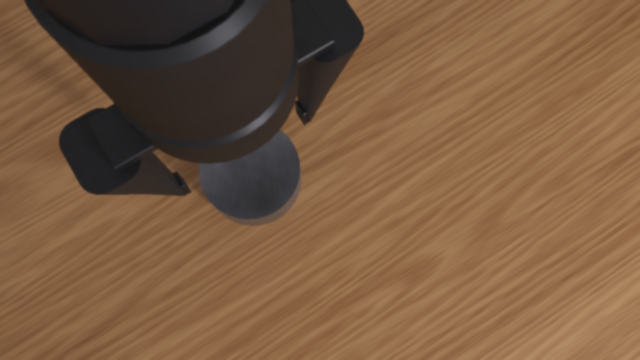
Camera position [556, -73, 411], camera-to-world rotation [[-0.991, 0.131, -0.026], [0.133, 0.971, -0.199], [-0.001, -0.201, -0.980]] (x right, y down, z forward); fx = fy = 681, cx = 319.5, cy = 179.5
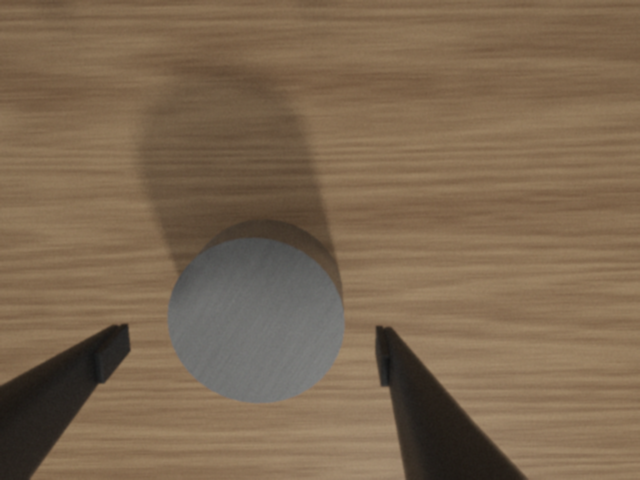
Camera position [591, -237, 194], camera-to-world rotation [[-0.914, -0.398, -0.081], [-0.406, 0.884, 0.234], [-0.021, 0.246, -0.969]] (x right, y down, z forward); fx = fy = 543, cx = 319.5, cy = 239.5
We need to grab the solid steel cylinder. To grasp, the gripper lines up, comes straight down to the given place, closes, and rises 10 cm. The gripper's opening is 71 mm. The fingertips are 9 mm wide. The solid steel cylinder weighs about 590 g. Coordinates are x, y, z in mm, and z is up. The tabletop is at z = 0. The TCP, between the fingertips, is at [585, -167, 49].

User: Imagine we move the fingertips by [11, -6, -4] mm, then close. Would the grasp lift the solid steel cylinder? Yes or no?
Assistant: No

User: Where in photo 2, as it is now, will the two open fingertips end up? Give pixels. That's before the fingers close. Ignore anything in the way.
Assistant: [108, 301] and [349, 302]

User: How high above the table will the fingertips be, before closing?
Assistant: 45 mm

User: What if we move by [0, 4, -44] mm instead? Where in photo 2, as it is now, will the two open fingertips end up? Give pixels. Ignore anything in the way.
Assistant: [169, 296] and [361, 297]

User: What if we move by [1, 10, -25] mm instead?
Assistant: [144, 330] and [353, 332]
